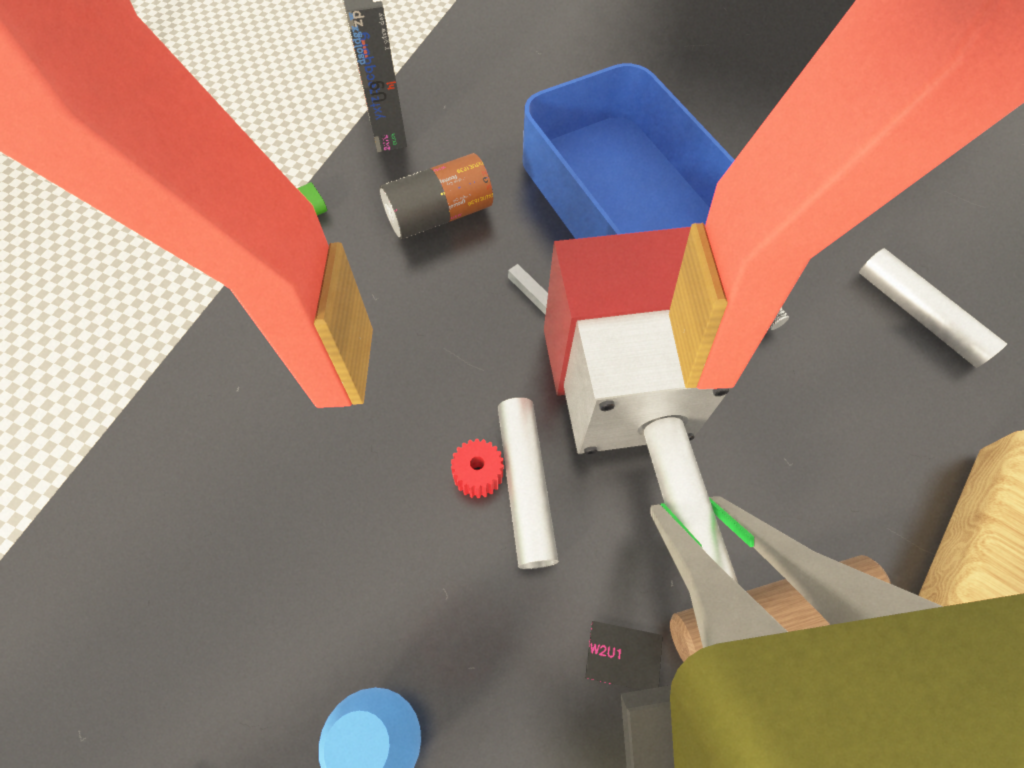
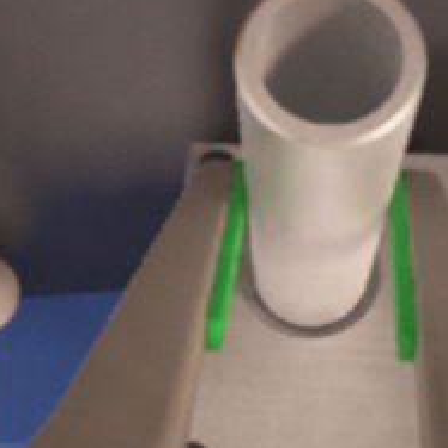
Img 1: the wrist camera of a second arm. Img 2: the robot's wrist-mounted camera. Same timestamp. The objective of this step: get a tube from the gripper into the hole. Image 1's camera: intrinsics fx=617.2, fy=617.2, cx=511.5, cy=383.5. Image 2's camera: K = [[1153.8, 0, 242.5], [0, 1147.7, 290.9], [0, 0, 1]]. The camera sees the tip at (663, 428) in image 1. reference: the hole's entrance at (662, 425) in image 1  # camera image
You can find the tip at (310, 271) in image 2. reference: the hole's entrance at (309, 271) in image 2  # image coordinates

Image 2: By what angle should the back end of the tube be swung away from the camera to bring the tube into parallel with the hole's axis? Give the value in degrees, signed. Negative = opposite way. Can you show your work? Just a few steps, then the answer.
Tip at (310, 271)
50 mm back along its center line: (320, 169)
If it were straight, that would be at (318, 119)
The difference has a component of 47.2 px closer to the camera
At about 7.05 px/mm, that's 47.2 / 7.05 = 6.7 mm
Its back end leans asin(6.7 / 50) = 8° that way, so its tip points farther from the camera
Answer: 8
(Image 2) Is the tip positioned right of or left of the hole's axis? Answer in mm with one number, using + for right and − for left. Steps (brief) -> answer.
Tip at (310, 271), hole at (309, 271)
Gap along the axis ≈ 1.4 mm
Pushed straight in, it lands at (310, 274)
Its miss has a component of 1.2 px right
Scale that way ≈ 6.0 px/mm
Offset = 1.2 / 6.0 = 0.2 mm
Answer: 0.2
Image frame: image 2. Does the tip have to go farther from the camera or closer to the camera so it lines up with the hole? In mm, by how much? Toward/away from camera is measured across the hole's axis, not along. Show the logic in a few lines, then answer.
Image 2: tip at (310, 271), hole at (309, 271)
Image 1: tip at (663, 428), hole at (662, 425)
Let g be the gap along the axis, d the offset away from image 2's camera, and s the offset to the right in image 2
s ≈ 0.2 mm
In image 2 it looks -0.1 mm out along the axis: 0.38 g + 0.92 d = -0.1
In image 1 it looks 1.1 mm out along the axis: 0.94 g + 0.32 d - 0.11 s = 1.1
Solving: g = 1.4 mm, d = -0.7 mm
Answer: farther, 0.7 mm
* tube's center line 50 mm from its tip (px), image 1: (695, 529)
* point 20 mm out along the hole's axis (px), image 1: (674, 465)
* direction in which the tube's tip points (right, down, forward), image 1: [-0.14, -0.82, 0.56]
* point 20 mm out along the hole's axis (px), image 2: (311, 220)
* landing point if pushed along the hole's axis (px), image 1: (662, 425)
